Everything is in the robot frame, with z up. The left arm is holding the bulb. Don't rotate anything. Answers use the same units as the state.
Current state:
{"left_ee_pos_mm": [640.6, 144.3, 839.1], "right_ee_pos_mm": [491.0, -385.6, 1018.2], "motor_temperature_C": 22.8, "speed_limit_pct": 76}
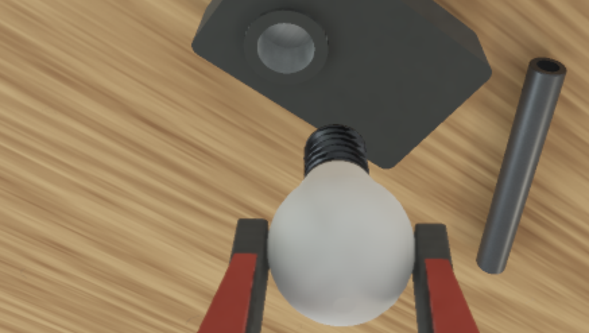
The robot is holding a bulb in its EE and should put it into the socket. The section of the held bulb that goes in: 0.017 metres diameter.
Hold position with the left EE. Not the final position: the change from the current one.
[0.0, 0.0, 0.0]
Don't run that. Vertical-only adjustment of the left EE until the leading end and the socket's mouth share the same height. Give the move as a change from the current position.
[0.0, 0.0, -41.9]
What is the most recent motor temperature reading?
22.8 C
